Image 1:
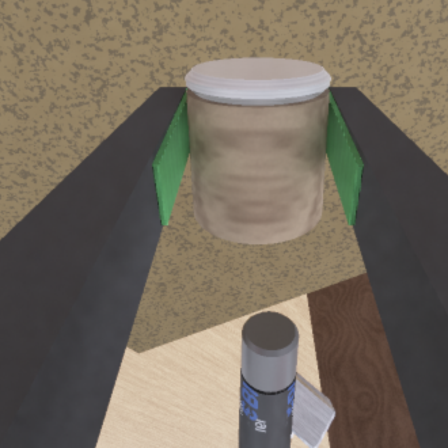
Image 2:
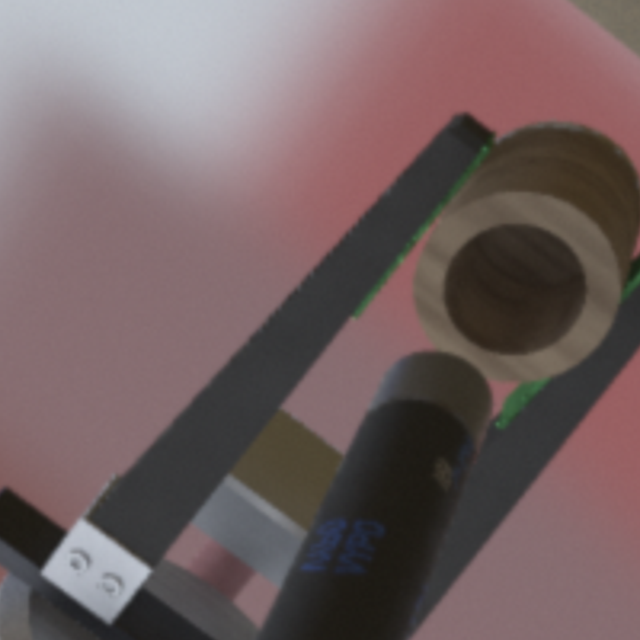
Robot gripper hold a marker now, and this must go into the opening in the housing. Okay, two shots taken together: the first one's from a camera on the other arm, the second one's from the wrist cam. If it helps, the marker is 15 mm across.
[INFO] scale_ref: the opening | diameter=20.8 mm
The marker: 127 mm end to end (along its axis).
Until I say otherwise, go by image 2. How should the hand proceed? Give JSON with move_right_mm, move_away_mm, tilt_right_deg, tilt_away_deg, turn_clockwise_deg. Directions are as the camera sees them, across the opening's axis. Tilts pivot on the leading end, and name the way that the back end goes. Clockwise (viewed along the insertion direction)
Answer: {"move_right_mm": 3.6, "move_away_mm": -0.3, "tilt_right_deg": -1, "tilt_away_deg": -4, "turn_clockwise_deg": 0}
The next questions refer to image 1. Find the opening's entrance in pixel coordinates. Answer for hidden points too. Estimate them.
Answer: [257, 205]
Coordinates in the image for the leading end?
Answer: [270, 329]
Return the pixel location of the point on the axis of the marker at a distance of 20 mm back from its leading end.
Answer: [267, 389]
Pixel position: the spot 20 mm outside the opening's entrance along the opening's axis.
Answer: [257, 275]
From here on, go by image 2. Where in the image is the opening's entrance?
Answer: [513, 291]
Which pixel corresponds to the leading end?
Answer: [436, 397]
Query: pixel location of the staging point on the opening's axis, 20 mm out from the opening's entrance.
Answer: [487, 351]
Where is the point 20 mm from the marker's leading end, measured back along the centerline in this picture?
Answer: [399, 484]
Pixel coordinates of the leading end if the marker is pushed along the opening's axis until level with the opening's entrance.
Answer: [489, 284]
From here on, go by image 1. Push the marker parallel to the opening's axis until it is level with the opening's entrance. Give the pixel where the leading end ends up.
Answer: [272, 208]
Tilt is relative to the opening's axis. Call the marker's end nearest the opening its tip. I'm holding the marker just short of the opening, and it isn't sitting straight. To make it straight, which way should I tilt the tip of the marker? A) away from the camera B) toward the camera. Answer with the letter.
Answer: B
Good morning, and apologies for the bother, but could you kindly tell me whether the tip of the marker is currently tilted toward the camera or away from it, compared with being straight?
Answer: Away
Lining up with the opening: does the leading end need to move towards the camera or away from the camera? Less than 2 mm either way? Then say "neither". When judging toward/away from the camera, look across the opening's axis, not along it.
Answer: neither
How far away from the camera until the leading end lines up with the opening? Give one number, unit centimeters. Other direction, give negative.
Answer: +0.13
